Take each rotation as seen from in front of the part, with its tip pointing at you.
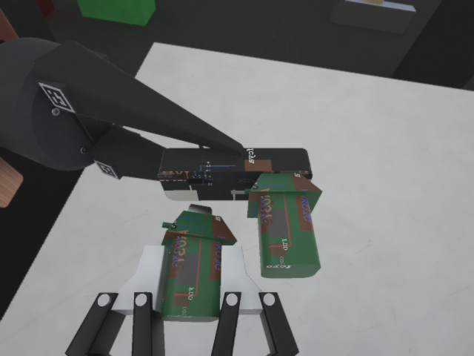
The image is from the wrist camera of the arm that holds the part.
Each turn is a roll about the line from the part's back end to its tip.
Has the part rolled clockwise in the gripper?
no
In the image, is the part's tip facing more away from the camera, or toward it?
away
